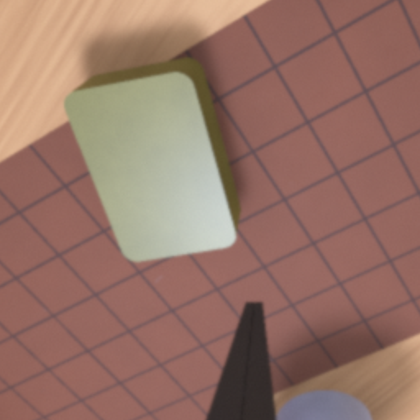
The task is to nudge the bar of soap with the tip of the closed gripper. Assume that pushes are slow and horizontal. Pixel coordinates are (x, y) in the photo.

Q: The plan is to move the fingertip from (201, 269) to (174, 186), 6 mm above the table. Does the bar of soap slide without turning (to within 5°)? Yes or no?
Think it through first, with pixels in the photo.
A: In the photo, it goes mostly up.
The center of mass is at (161, 163). Projected to the push's height, it's at (165, 157).
The push's line passes through the center of mass.
Pushing up, through the center of mass, slides it with almost no turn.
Answer: Yes
